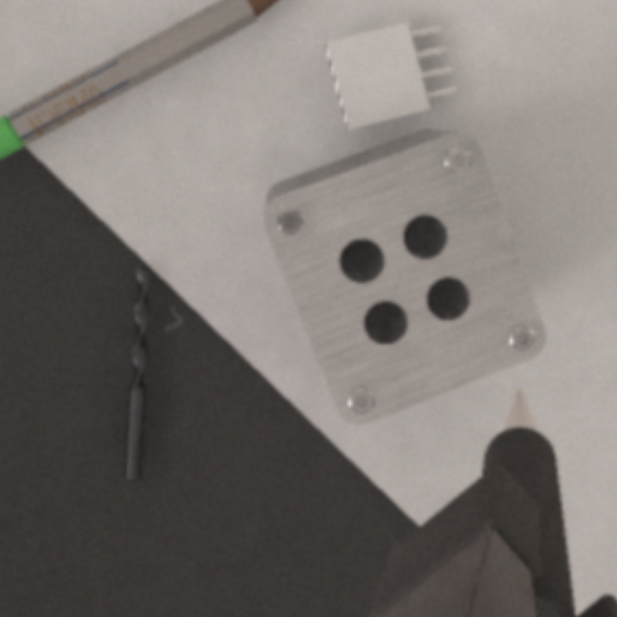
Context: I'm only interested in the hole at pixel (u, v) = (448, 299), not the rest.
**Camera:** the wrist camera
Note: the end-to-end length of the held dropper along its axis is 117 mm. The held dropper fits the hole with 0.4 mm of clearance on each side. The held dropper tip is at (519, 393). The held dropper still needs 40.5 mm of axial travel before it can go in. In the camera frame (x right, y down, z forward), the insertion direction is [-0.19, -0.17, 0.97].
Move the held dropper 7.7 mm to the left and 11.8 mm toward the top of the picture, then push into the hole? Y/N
No. Swing the held dropper's rear end 11 deg to the right and 2 deg toward the bottom of the picture, pivoting on its leading end. Then make that move, and slide it straight in.
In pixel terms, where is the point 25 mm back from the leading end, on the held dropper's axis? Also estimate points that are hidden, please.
(519, 422)
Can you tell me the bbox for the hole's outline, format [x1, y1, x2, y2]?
[426, 277, 470, 320]
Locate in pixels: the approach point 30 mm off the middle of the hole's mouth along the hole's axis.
(469, 322)
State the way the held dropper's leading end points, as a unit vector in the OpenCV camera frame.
[0.00, -0.13, 0.99]
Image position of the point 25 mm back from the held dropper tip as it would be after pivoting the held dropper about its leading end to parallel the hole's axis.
(548, 427)
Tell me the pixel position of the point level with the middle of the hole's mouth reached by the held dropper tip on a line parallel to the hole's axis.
(484, 352)
